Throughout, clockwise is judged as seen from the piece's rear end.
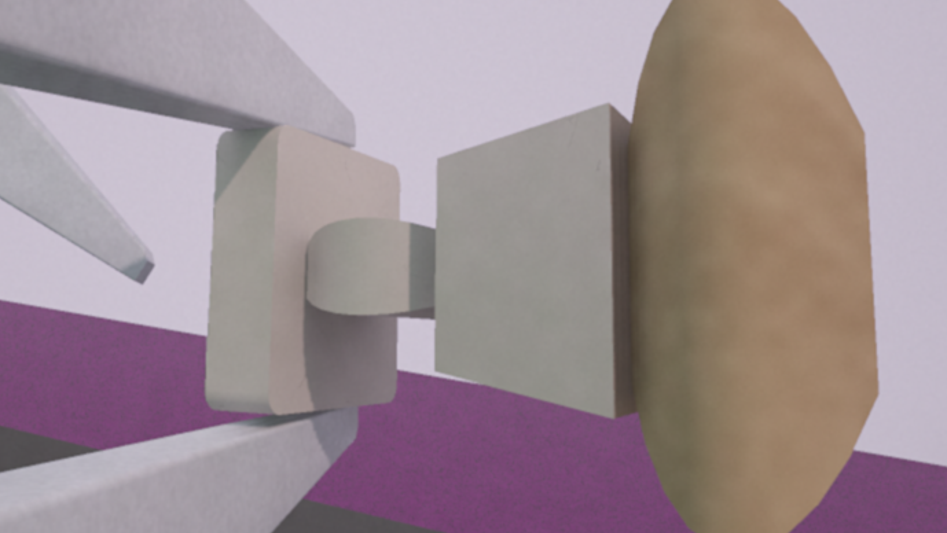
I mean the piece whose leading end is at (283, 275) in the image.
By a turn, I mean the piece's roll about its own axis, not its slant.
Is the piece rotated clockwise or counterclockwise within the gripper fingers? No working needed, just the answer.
clockwise
